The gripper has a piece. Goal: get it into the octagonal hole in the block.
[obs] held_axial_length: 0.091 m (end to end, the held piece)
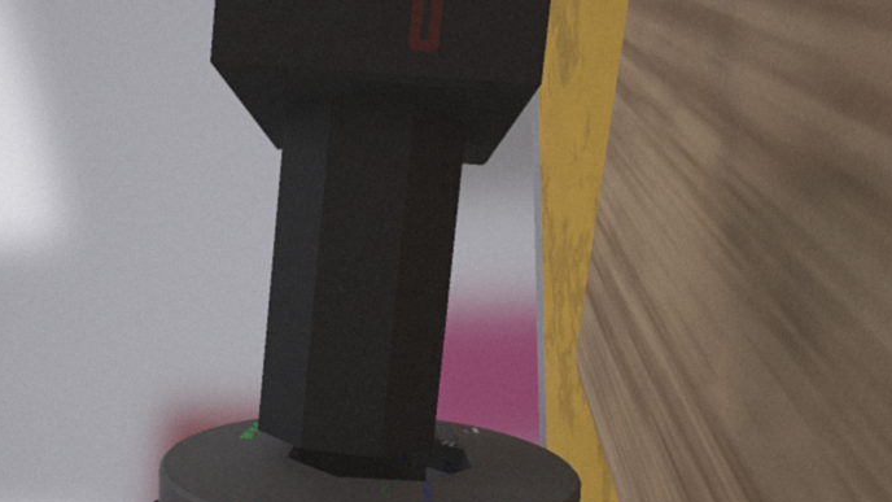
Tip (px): (347, 431)
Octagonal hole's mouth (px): (381, 451)
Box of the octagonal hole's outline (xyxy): [291, 430, 471, 479]
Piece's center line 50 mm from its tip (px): (370, 190)
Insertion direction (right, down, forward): [-0.03, 1.00, 0.05]
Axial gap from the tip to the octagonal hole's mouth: 4 mm
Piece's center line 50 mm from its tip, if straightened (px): (354, 189)
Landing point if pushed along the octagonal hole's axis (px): (346, 449)
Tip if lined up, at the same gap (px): (381, 432)
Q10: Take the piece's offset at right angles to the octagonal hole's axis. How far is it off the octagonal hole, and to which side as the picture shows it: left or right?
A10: 7 mm to the left
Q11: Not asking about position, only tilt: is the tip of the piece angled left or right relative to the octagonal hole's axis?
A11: Left
